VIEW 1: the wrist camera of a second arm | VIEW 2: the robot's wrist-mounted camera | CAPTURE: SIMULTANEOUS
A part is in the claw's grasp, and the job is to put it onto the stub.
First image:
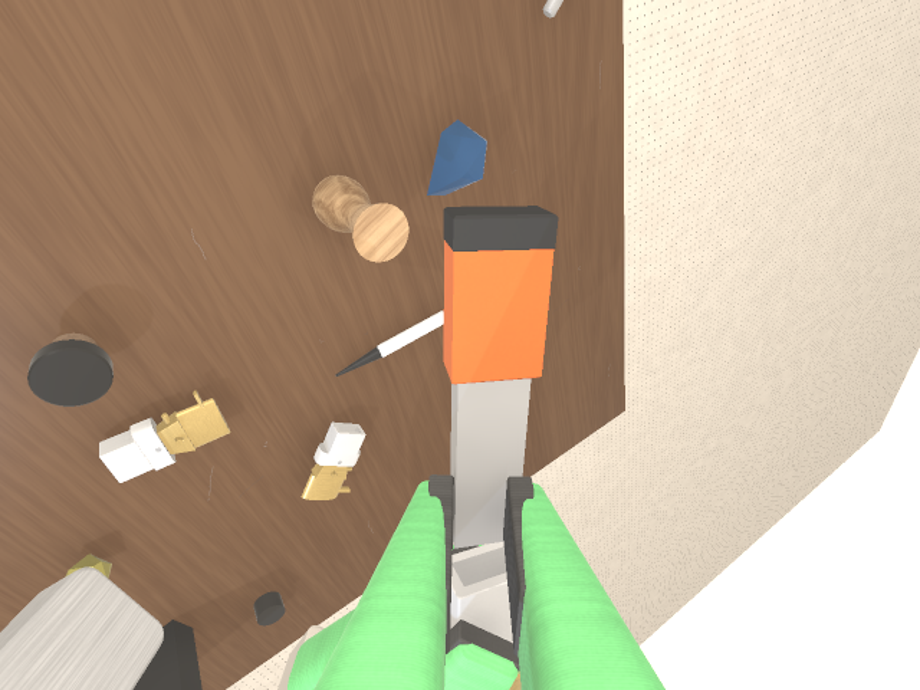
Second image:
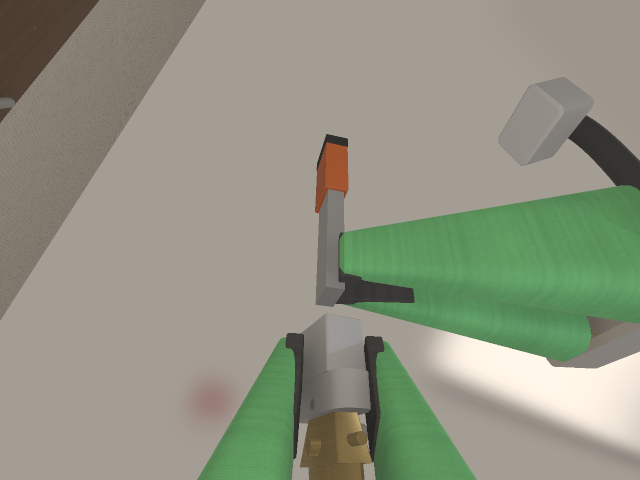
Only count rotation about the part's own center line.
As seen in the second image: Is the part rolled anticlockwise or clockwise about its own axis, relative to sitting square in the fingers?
Clockwise
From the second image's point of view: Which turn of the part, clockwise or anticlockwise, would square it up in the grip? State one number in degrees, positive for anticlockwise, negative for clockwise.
+25
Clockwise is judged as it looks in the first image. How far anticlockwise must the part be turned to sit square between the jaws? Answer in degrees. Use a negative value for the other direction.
-25
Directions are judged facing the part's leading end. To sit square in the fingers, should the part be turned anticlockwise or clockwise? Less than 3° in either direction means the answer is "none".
Clockwise
